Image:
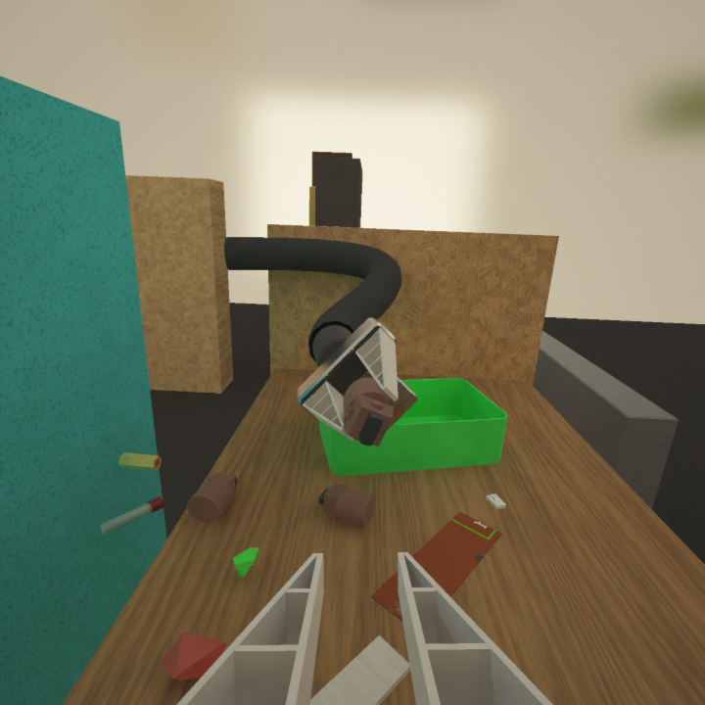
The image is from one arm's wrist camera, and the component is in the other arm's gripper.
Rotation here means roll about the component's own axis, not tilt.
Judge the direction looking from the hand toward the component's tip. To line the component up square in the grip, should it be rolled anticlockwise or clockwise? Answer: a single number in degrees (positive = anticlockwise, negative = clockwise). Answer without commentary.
23
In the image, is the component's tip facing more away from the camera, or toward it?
Toward
